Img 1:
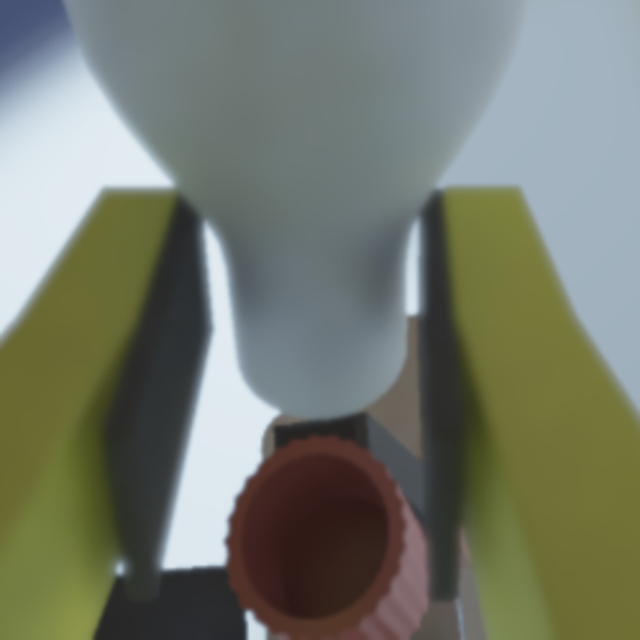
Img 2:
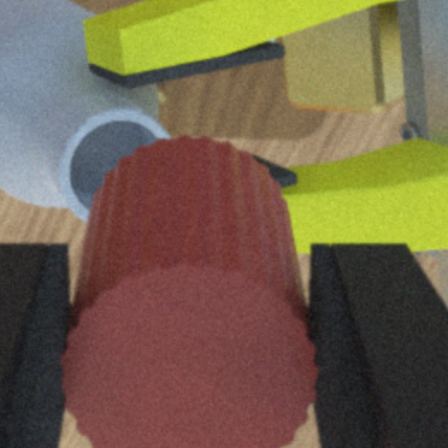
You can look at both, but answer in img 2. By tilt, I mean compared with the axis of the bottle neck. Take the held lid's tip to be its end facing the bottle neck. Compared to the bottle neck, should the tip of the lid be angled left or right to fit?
Left.

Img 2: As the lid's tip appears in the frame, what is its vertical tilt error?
Tip tilted up

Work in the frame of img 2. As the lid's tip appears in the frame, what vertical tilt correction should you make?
Tip tilted down

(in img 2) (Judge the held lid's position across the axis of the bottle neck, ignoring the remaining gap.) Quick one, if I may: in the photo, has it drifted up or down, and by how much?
Up, 2 mm
